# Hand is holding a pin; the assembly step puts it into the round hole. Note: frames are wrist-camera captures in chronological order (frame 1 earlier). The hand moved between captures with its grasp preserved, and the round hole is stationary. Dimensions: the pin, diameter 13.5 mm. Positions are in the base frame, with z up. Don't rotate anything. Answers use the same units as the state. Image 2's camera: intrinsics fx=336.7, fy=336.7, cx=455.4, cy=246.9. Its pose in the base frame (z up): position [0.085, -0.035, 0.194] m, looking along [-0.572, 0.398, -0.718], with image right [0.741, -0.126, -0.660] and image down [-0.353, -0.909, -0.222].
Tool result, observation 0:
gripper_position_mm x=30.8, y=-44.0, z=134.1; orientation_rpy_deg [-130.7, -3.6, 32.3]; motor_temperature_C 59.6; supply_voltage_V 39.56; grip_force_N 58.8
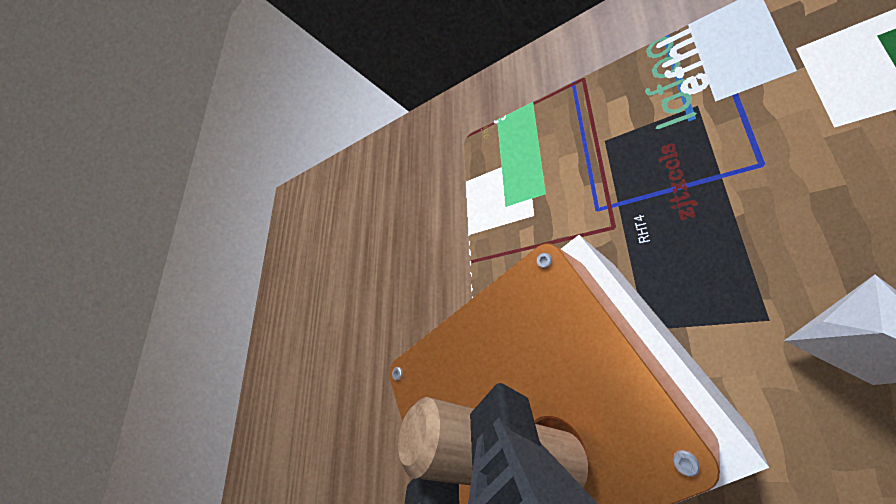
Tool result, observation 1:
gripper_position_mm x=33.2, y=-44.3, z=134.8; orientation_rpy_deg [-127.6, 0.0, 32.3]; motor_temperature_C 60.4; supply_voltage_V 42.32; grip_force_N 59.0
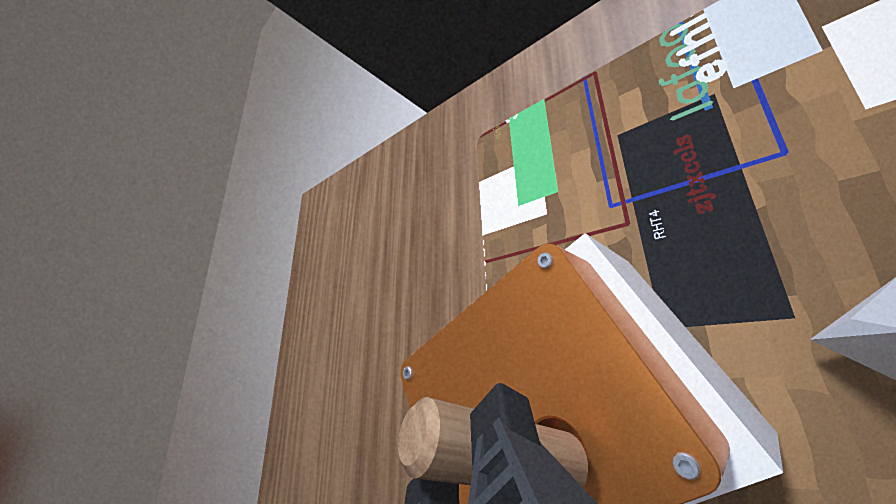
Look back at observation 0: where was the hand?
x=30.8, y=-44.0, z=134.1
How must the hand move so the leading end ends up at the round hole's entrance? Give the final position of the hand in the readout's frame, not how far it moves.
x=28.6, y=-42.3, z=131.6
